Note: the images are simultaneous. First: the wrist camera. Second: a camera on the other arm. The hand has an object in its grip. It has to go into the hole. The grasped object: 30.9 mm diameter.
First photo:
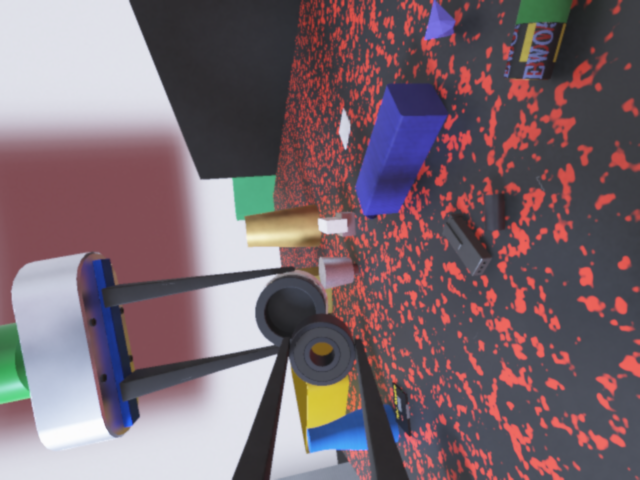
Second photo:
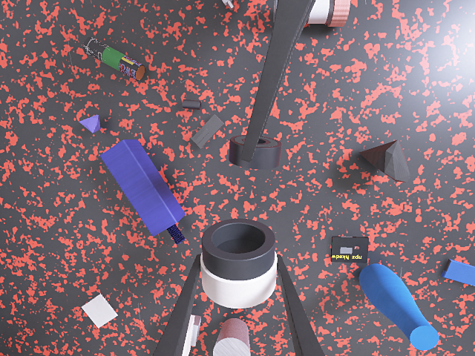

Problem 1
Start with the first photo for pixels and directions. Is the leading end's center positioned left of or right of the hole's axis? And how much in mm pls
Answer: right, 20 mm

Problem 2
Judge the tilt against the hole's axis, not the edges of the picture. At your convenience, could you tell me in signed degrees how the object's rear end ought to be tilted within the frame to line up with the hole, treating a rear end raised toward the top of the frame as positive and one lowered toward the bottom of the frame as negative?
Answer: +5°

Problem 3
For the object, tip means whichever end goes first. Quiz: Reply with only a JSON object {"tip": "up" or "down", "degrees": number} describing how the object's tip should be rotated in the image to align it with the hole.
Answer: {"tip": "down", "degrees": 5}

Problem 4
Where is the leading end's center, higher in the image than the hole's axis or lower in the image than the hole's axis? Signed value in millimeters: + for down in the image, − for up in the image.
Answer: +6

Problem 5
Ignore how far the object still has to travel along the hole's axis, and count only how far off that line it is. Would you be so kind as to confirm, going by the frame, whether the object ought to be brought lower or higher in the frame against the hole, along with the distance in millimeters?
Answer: Higher, 6 mm
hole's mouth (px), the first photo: (290, 312)
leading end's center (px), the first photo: (322, 343)
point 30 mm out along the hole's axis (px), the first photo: (285, 325)
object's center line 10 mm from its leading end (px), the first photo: (322, 352)
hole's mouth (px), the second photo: (238, 236)
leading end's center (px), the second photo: (253, 160)
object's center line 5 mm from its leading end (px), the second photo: (254, 152)
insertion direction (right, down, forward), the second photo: [0.01, 0.94, 0.35]
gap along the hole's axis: 42 mm
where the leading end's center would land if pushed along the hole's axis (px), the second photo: (253, 220)
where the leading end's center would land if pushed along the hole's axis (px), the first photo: (322, 323)
